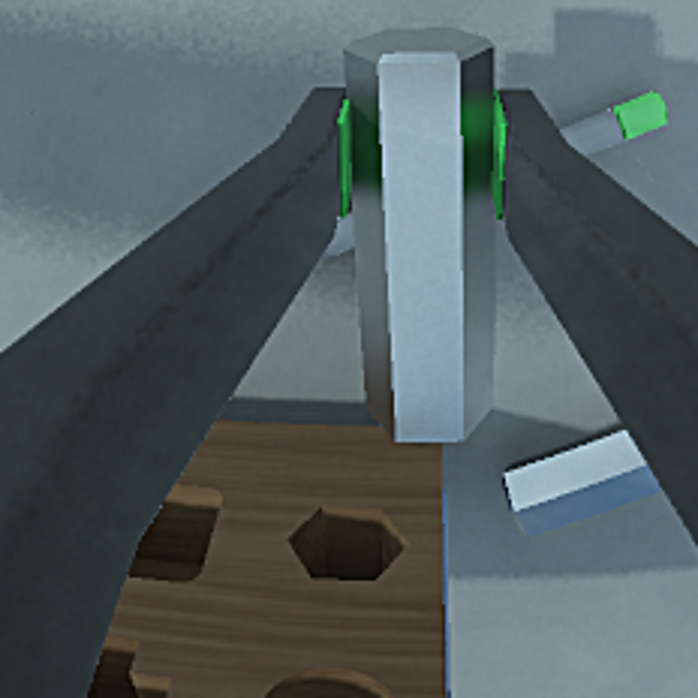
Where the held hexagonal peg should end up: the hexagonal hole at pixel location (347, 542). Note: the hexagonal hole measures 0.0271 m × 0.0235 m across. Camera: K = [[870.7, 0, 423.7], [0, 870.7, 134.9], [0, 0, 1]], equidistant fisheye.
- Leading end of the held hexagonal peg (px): [429, 413]
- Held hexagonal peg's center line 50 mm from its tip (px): [422, 158]
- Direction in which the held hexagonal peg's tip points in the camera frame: [0.03, 0.95, 0.32]
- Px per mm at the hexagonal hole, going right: 4.5
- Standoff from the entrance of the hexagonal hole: 44.1 mm
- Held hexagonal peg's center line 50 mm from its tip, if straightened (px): [434, 158]
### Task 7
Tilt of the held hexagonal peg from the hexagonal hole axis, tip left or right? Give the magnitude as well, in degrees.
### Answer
Right, 2°
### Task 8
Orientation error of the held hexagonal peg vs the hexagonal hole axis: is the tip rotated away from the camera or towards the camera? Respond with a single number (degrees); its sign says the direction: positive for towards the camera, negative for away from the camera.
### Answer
0
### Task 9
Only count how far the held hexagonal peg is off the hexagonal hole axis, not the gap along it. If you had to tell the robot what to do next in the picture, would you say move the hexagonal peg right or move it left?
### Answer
I'd say move it left.
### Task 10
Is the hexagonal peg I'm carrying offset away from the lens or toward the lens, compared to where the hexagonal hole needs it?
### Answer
It's offset toward the lens.
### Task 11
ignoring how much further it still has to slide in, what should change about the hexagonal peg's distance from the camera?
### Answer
make it farther
